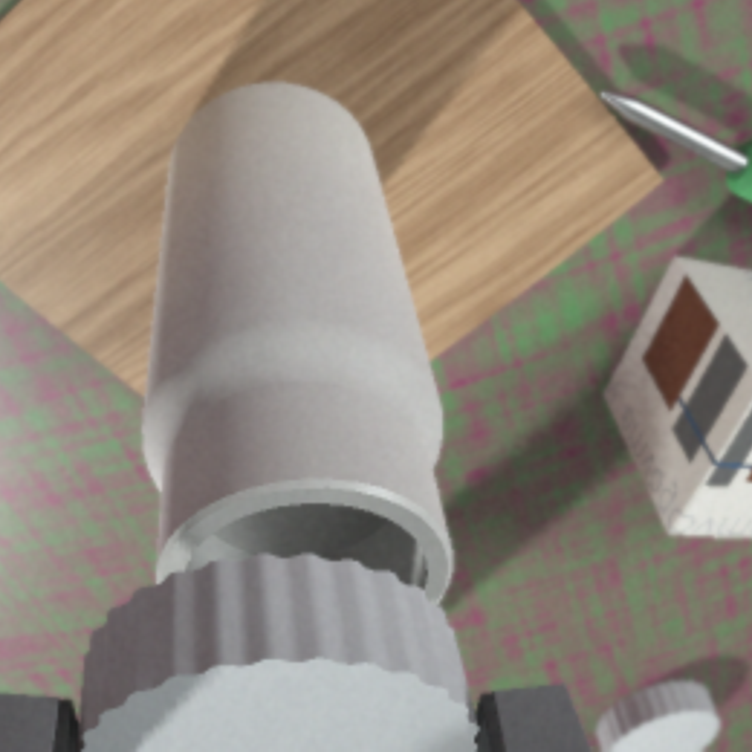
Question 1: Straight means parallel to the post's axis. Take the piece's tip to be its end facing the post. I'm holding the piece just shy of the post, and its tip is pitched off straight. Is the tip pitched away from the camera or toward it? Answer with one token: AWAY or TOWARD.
AWAY
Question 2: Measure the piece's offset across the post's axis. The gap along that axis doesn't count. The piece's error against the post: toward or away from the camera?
Away
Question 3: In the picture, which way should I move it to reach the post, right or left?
right
